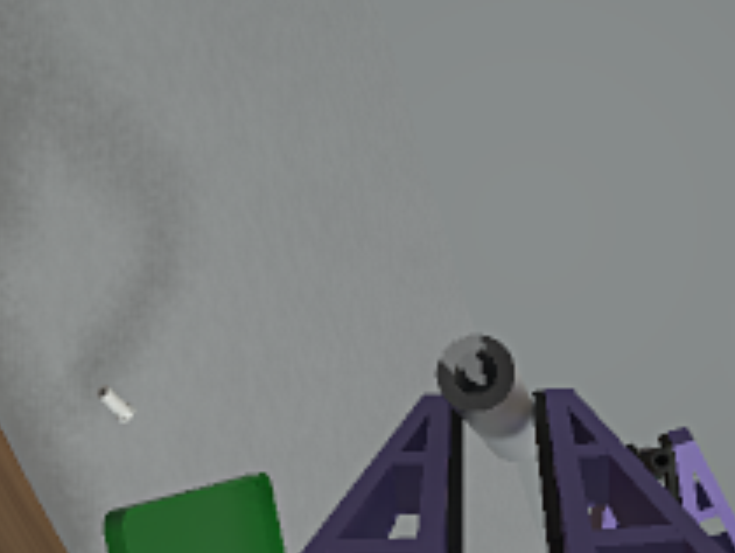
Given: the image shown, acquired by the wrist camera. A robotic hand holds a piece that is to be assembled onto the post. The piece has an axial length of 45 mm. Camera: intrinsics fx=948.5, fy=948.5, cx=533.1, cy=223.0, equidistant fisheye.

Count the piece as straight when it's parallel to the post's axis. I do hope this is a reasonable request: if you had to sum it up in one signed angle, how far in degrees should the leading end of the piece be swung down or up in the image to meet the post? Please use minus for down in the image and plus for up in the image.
+4°
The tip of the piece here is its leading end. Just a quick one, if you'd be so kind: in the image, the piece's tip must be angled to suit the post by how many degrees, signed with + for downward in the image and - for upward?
-4°
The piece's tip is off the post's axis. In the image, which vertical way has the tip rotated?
Down
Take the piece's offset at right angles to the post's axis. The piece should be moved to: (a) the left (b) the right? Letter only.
b
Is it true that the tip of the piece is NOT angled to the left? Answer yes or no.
yes
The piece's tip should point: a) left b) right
a
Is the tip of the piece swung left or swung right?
It's swung right.
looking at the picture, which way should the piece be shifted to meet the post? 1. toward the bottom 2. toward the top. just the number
1
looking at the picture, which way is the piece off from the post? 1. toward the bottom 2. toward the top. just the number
2
